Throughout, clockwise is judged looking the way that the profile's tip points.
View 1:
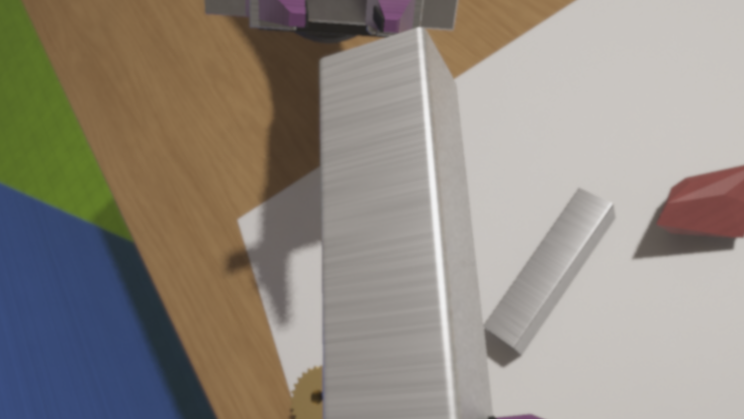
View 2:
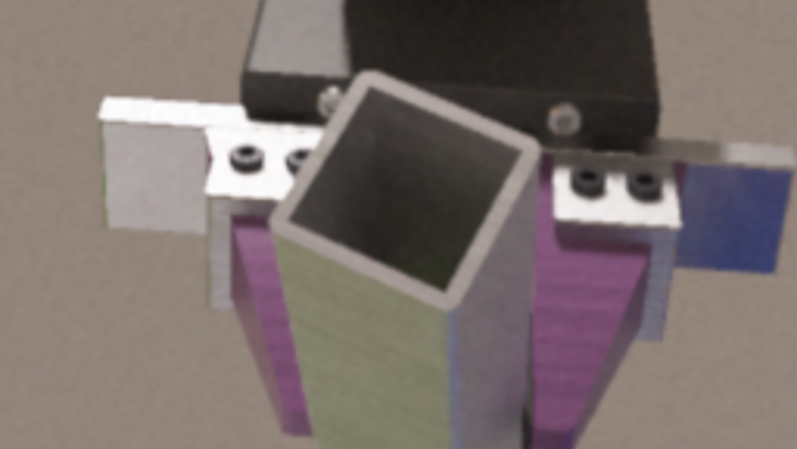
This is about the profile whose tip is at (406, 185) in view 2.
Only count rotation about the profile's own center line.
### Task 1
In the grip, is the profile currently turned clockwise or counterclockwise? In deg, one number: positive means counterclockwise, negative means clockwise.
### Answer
+23
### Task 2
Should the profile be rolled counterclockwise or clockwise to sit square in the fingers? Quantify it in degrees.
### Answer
Clockwise, 23°
